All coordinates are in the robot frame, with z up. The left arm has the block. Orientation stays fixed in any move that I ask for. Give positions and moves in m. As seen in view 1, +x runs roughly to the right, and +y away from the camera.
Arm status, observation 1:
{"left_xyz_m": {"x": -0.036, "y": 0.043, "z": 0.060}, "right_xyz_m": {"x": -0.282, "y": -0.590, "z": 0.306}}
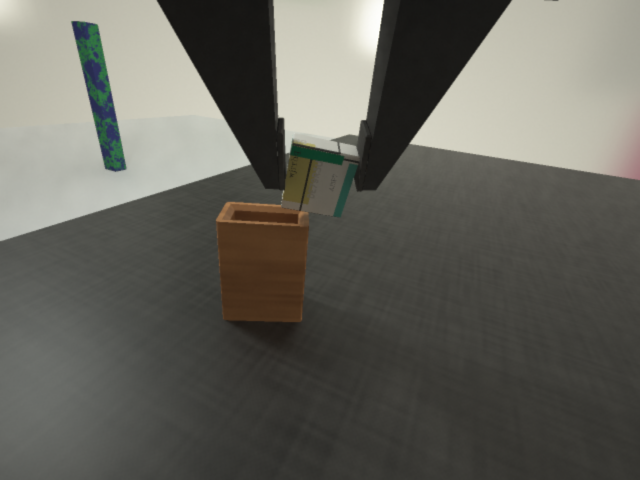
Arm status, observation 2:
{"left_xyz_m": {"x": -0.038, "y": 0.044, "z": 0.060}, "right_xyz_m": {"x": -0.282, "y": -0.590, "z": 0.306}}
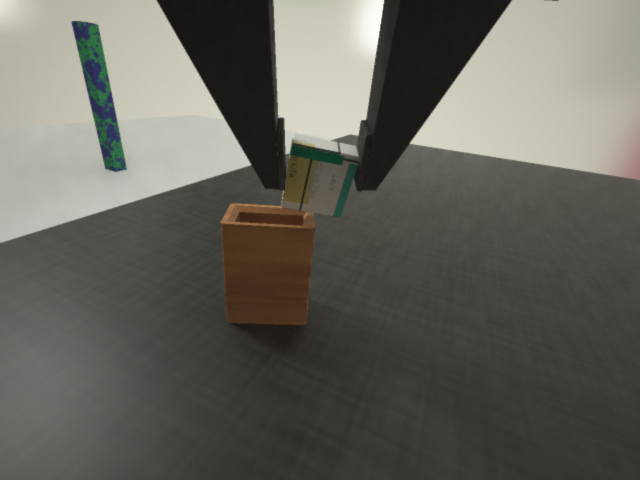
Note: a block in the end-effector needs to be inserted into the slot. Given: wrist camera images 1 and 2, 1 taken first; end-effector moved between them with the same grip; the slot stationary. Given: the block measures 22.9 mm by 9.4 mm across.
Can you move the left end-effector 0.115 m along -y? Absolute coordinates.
{"x": -0.038, "y": -0.071, "z": 0.060}
